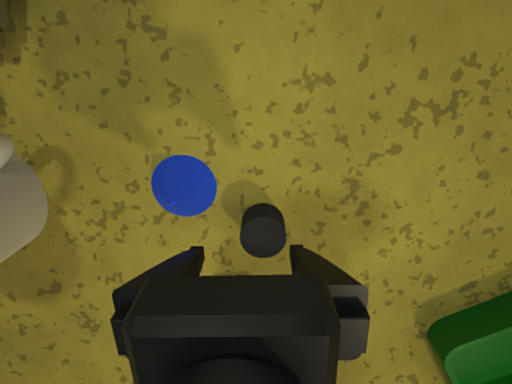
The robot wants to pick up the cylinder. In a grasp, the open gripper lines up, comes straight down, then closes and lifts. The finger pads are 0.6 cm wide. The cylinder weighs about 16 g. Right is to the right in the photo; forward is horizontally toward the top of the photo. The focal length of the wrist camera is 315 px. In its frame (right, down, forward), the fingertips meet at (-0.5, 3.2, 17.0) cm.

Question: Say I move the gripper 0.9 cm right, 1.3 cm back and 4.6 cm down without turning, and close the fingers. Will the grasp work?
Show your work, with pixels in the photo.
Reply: Open fingertips: (229, 233) and (295, 232)
Their height above the table: 1.5 cm
Way in: clear.
The fingers overlap it by 0.8 cm from their tips.
Width at the pads: 3.0 cm
Once gripped, the pads press on it head-on.
Weight: about 16 g
Center of mass: (262, 229), 0.0 cm horizontally from the middle of where it's gripped
The pads can hold that.
Answer: Yes.

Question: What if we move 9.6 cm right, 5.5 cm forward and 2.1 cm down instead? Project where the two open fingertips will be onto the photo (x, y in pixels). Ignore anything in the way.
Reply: (383, 145) and (469, 143)

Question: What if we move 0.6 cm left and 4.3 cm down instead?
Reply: (206, 218) and (275, 216)
